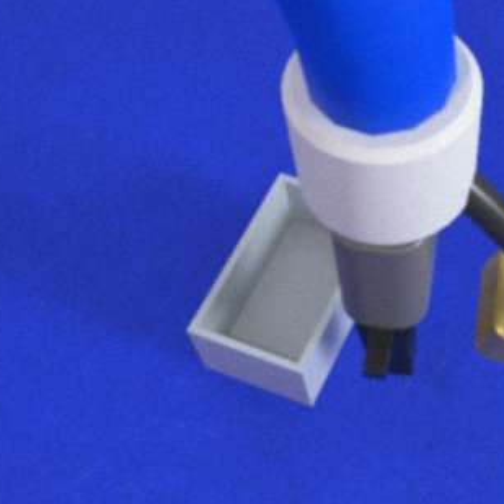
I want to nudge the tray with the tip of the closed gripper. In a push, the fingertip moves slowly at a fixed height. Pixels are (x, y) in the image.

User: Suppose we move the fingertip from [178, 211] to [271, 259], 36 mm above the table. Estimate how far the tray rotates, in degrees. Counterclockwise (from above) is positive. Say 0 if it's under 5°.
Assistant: 0
